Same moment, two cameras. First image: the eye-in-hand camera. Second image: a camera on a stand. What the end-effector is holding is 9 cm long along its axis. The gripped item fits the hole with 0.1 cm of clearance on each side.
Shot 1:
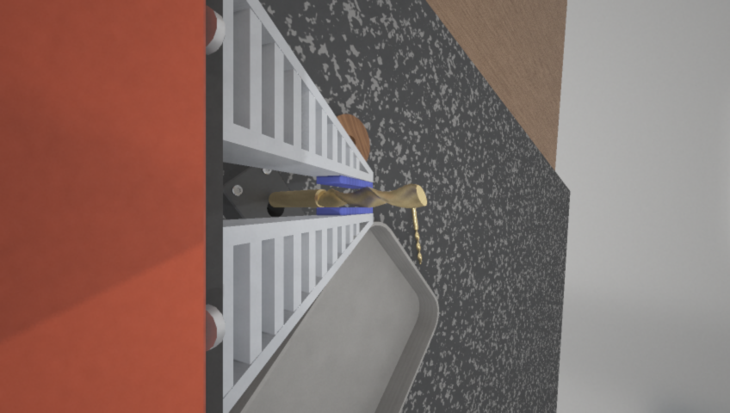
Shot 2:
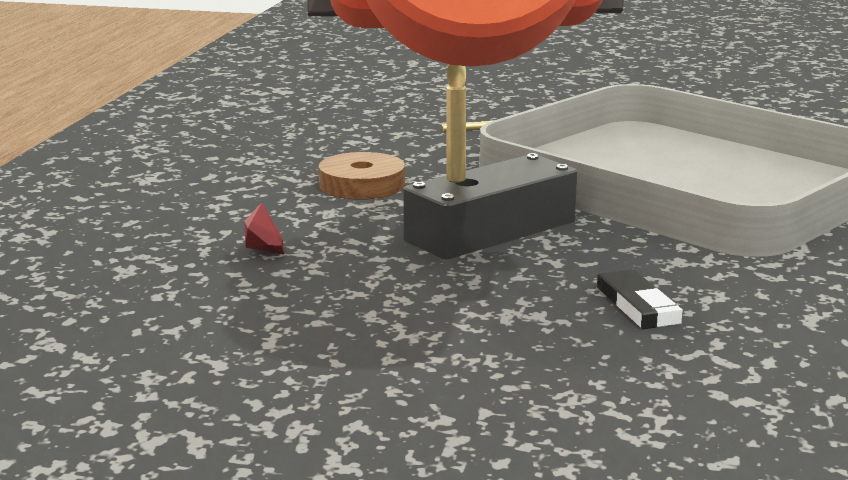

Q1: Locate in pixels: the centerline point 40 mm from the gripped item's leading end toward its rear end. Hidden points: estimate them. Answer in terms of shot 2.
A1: (456, 86)
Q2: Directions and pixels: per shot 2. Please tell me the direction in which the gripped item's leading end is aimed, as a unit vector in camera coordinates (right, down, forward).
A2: [0.01, 0.93, 0.36]
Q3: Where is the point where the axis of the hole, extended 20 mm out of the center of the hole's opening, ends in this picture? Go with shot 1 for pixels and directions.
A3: (297, 208)
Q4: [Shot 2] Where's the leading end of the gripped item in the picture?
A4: (456, 180)
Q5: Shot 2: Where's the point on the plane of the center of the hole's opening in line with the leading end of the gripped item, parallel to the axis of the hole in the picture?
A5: (456, 183)
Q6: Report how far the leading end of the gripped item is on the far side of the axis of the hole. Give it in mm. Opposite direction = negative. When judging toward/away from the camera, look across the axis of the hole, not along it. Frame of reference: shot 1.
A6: -1.2
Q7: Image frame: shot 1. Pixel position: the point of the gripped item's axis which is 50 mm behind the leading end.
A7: (338, 197)
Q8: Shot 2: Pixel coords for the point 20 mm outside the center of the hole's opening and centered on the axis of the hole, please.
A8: (467, 136)
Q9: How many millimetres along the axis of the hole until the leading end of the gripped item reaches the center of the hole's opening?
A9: 1.3 mm
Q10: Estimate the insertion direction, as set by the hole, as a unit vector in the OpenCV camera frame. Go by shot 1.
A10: [-0.72, -0.01, 0.70]
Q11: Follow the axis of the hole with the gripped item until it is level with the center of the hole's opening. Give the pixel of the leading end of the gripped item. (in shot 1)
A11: (273, 199)
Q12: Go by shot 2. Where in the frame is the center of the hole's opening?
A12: (466, 182)
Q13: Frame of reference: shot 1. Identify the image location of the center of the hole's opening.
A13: (275, 208)
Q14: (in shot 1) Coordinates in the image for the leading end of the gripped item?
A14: (275, 199)
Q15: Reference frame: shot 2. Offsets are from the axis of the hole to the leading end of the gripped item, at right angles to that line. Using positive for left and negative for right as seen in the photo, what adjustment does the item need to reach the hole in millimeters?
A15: -4.5 mm
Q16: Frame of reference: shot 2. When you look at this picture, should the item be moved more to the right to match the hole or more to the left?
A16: right
